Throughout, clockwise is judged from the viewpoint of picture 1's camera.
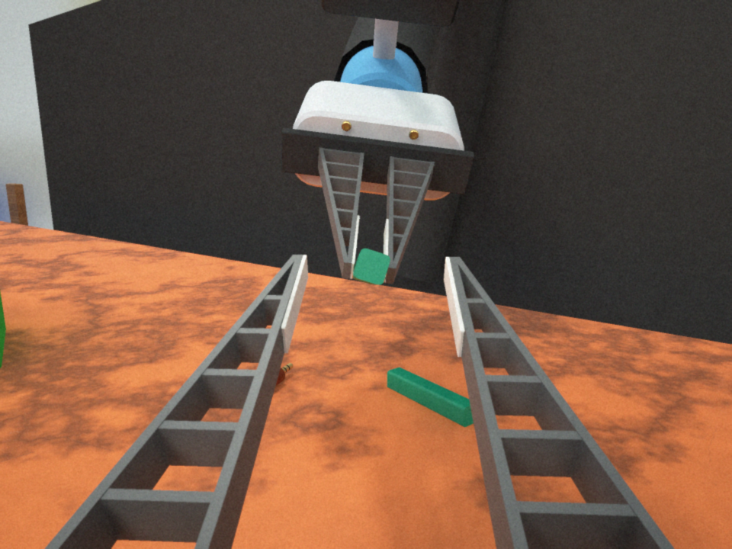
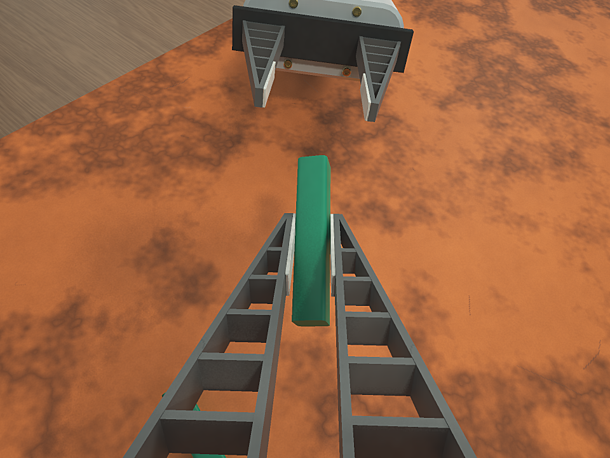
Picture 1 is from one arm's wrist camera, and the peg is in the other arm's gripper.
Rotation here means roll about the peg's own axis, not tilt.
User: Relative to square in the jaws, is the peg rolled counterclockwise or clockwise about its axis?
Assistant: Clockwise

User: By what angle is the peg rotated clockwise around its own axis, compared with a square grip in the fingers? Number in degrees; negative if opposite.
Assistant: 11
